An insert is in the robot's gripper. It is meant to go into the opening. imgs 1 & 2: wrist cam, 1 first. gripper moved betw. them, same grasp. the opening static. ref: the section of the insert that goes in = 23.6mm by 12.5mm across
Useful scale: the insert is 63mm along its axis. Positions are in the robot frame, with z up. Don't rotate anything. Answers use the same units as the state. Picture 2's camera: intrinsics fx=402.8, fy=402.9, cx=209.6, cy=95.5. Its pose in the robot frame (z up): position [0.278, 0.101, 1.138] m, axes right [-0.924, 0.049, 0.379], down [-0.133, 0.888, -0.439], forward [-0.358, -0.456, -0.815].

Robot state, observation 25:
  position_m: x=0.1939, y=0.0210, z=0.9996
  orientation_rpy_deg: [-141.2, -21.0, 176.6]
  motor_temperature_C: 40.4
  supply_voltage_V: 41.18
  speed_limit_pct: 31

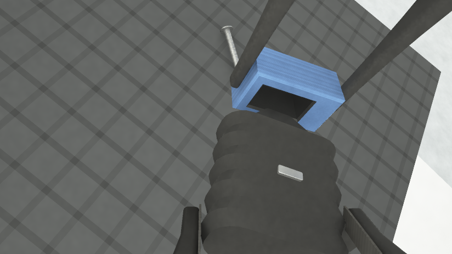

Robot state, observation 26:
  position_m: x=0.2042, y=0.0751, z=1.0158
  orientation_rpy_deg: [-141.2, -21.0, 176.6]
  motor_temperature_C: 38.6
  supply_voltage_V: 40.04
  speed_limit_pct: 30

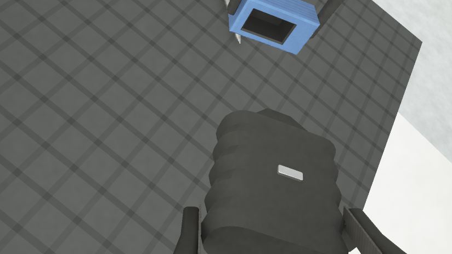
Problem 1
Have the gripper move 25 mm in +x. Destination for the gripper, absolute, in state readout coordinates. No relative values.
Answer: x=0.2292, y=0.0751, z=1.0158

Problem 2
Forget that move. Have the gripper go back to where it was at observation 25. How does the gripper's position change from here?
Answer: x=-0.0103, y=-0.0541, z=-0.0162
